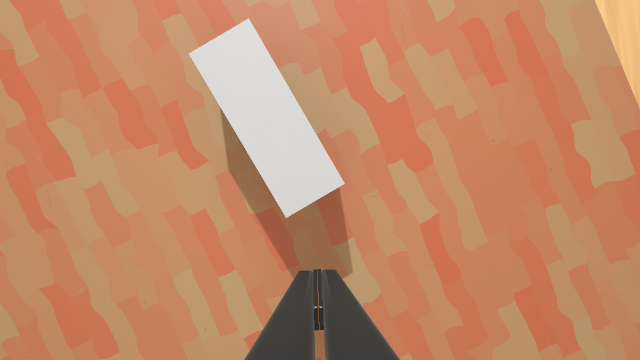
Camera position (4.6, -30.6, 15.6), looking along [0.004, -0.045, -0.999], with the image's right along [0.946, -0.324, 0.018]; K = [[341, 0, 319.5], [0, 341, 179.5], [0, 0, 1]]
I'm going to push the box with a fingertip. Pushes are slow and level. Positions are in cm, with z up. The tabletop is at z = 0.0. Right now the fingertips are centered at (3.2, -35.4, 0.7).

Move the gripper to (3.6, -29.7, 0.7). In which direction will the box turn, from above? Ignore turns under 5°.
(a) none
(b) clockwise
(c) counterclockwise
a

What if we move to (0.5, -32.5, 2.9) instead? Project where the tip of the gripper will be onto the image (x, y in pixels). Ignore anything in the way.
(226, 250)
